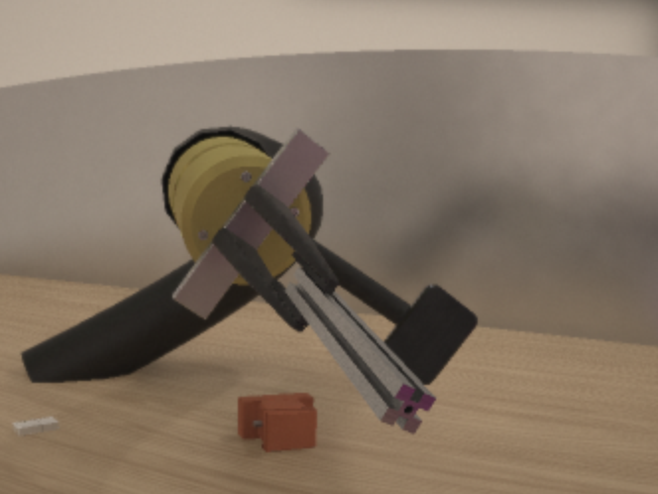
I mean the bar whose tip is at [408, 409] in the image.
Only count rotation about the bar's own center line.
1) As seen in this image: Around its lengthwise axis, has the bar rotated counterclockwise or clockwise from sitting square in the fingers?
counterclockwise
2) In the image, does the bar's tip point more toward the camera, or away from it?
toward
